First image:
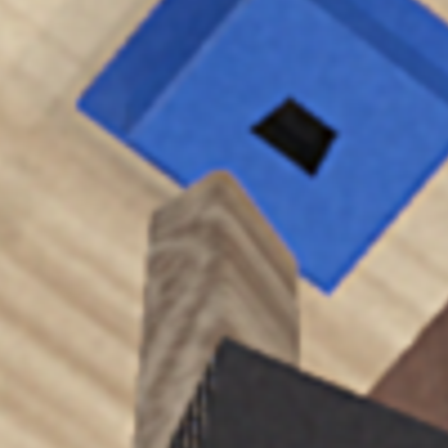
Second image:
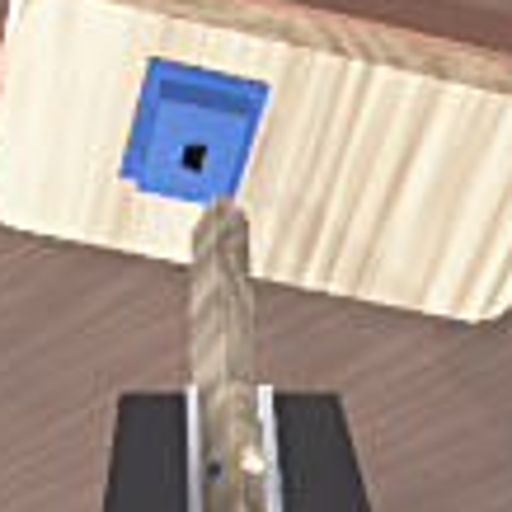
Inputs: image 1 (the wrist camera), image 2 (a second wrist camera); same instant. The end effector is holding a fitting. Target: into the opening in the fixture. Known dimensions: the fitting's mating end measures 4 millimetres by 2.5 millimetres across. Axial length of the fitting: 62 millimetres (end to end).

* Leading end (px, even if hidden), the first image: (224, 205)
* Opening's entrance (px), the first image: (297, 134)
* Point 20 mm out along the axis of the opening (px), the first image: (306, 281)
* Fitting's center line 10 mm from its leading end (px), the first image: (222, 280)
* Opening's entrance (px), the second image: (193, 157)
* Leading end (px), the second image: (217, 202)
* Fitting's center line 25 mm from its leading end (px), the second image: (222, 320)
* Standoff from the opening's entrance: 0.006 m
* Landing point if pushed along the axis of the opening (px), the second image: (215, 176)
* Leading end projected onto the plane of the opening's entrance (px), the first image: (224, 160)
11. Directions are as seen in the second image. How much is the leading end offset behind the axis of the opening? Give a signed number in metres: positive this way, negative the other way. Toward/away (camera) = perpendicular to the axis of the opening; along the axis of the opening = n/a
0.003
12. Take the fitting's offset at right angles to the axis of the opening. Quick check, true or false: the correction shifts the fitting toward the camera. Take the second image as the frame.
True
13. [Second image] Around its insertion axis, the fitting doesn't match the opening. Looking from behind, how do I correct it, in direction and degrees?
Counter-clockwise by 16.2°
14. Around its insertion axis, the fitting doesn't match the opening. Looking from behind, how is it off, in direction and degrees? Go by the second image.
Clockwise by 16.2°
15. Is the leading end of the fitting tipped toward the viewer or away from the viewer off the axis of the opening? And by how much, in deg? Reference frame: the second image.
0.5 degrees toward
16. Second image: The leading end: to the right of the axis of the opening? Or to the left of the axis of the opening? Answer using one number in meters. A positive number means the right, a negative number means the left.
0.003
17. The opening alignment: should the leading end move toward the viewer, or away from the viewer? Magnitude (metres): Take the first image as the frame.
0.001 m toward
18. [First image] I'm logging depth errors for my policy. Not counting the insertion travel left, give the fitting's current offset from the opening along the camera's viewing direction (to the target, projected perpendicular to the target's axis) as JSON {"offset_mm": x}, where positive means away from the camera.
{"offset_mm": 1}
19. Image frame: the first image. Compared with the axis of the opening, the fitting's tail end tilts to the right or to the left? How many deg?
0.4 degrees left
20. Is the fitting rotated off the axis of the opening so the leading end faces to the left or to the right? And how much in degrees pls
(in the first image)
0.4 degrees right
